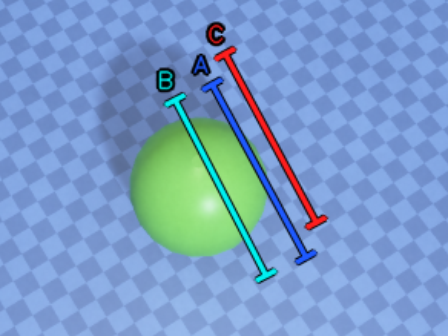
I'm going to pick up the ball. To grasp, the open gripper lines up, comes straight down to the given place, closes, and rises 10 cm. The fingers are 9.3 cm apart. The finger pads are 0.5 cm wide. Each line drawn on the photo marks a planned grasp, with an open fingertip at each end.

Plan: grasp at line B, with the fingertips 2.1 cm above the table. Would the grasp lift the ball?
Yes
